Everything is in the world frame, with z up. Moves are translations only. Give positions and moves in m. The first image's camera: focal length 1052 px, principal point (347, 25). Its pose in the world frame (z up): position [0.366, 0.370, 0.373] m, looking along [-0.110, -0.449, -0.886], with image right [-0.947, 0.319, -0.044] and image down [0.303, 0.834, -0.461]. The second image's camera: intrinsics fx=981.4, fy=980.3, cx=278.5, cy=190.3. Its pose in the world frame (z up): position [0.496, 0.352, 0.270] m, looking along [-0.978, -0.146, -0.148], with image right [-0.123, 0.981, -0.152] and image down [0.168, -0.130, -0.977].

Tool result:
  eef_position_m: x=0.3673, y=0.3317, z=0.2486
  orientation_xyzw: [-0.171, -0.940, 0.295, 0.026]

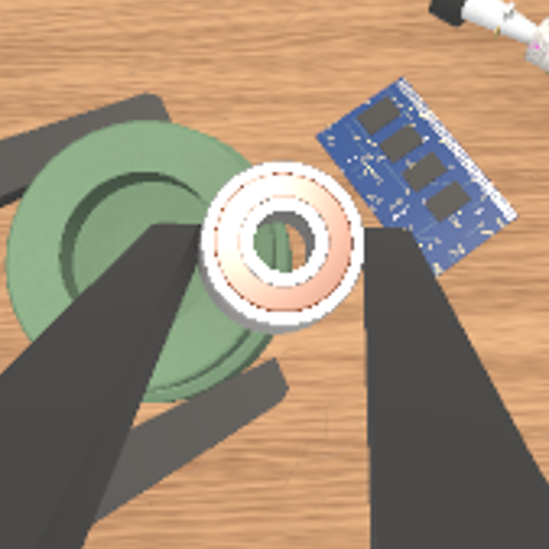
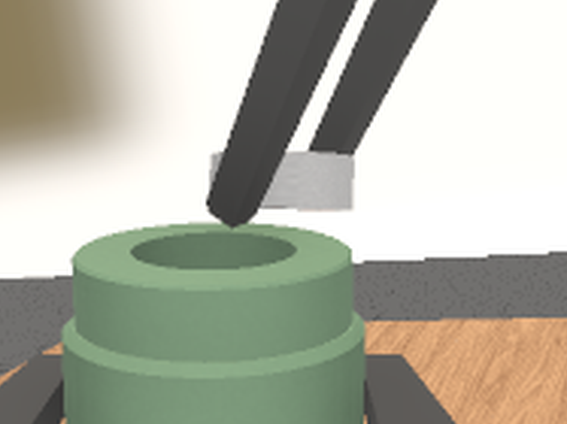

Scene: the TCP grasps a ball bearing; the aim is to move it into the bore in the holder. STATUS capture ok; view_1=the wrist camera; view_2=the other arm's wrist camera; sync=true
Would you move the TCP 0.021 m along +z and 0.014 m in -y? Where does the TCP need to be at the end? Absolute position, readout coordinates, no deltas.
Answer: x=0.3673, y=0.3177, z=0.2696

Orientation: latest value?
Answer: [-0.171, -0.940, 0.295, 0.026]
